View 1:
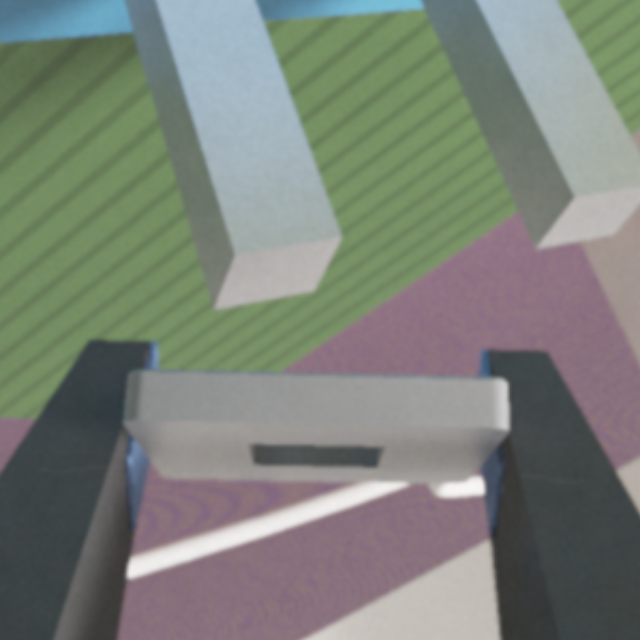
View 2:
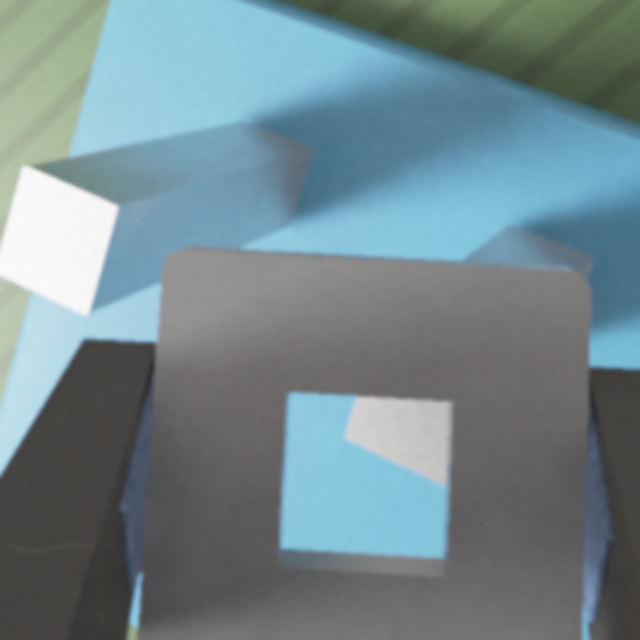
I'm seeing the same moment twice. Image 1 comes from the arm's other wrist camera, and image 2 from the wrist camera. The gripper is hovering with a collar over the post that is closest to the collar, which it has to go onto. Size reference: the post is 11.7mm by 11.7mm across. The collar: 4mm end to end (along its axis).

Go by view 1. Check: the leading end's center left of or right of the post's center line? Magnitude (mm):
0.4 mm left

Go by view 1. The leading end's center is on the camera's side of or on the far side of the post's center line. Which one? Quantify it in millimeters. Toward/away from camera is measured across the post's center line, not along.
0.1 mm to the camera's side

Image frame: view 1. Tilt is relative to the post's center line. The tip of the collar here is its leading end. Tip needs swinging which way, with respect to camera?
Away from the camera.

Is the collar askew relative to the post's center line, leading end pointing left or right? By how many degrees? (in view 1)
20° right

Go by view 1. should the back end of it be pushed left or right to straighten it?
right

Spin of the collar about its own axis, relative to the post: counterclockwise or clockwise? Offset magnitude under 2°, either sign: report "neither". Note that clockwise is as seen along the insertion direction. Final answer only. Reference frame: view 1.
Counterclockwise
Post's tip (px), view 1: (276, 274)
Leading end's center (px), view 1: (317, 410)
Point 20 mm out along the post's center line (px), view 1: (336, 456)
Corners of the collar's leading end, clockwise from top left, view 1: (126, 367), (509, 376), (465, 443), (167, 437)
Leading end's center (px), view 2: (365, 468)
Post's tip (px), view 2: (419, 406)
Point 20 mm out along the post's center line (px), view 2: (339, 489)
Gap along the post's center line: 15.2 mm
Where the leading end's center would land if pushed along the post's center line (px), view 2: (423, 407)
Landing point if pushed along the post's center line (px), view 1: (273, 274)

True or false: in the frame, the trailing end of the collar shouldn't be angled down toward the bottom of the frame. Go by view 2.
False

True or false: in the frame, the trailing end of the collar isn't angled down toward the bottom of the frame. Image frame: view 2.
True
